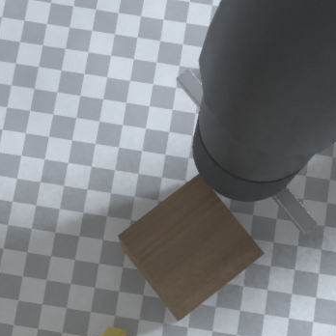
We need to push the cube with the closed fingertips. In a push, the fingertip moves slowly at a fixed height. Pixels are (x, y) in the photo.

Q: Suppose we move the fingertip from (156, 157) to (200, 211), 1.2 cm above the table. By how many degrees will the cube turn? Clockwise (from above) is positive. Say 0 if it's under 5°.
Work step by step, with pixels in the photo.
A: In the photo, it goes mostly down.
The center of mass is at (188, 251).
The push's line passes right of the center of mass.
Pushing down, right of the center of mass, turns it clockwise.
Answer: 21
